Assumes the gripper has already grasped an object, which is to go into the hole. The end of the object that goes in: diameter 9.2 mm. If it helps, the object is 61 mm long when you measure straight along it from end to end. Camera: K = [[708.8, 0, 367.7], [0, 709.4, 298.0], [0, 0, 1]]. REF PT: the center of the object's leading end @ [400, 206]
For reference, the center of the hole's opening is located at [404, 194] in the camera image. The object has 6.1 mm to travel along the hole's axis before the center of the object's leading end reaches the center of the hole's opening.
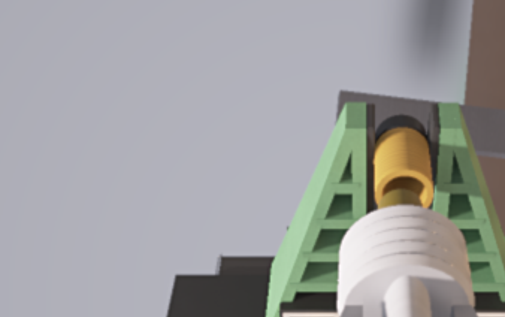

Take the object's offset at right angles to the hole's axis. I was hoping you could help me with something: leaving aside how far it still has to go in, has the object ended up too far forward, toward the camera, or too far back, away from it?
forward
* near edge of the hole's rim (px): [403, 175]
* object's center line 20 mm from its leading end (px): [403, 271]
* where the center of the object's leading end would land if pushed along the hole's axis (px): [399, 189]
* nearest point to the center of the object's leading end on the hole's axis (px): [405, 211]
